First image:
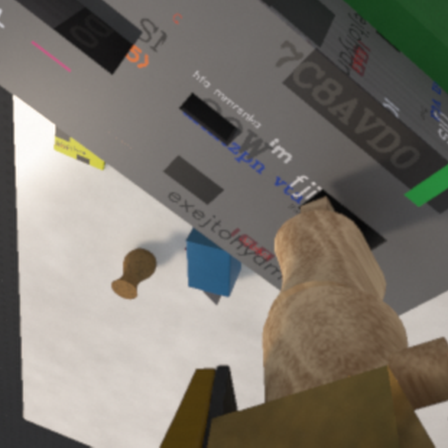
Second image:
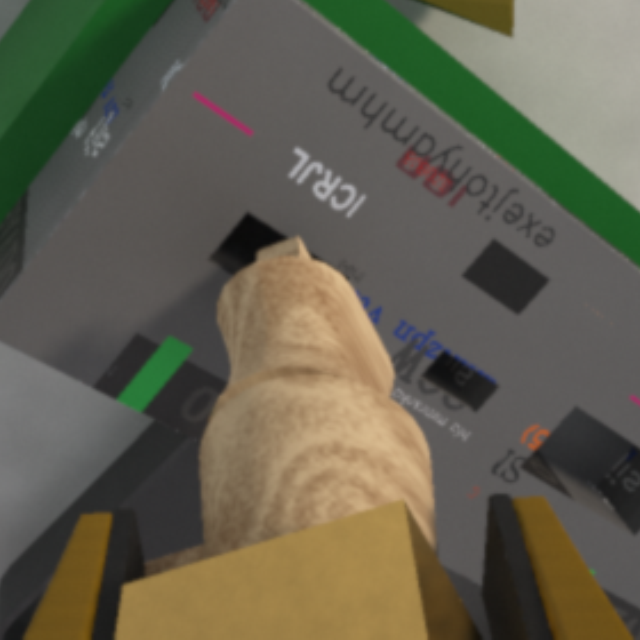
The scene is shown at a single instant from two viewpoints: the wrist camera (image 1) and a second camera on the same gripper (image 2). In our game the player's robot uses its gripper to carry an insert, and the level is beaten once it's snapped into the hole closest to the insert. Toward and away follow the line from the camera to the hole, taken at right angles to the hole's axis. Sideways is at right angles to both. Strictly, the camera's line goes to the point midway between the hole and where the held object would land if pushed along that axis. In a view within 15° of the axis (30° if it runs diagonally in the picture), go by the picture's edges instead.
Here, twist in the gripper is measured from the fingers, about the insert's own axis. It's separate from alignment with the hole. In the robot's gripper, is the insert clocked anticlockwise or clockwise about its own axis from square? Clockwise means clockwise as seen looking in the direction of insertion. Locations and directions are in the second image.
Anticlockwise
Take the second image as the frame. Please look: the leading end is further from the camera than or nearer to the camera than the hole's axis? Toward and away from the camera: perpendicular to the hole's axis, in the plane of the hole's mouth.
Further
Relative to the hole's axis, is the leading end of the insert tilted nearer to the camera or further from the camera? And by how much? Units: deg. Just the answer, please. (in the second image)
Nearer, 1°
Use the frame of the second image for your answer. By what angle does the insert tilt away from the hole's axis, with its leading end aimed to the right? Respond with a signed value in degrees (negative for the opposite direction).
14
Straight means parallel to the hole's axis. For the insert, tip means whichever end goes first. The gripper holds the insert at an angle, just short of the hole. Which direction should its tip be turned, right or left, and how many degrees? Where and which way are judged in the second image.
Left, 14 degrees
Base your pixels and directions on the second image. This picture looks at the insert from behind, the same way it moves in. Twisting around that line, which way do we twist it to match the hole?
Counterclockwise.
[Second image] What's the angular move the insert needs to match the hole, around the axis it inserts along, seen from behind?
25 degrees counterclockwise
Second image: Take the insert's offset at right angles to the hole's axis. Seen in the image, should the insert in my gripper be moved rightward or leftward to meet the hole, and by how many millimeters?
Leftward, 2.1 mm
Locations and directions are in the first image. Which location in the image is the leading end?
(329, 228)
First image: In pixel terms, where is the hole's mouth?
(342, 224)
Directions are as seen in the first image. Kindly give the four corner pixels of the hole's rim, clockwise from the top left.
(299, 207), (322, 189), (386, 240), (361, 256)
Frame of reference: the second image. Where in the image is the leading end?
(302, 285)
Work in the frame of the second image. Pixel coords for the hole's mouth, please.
(280, 269)
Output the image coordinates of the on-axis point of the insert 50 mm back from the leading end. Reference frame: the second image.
(323, 593)
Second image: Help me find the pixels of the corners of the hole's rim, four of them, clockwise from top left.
(247, 213), (347, 278), (311, 321), (209, 259)
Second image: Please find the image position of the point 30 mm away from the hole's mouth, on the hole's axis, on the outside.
(337, 391)
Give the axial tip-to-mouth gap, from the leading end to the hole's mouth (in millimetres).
3.4 mm
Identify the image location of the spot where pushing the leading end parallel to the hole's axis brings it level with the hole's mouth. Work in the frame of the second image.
(297, 274)
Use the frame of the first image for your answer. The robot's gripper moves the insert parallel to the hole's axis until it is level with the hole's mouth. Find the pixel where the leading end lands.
(331, 218)
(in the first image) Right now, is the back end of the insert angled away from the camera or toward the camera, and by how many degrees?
Toward the camera, 8 degrees
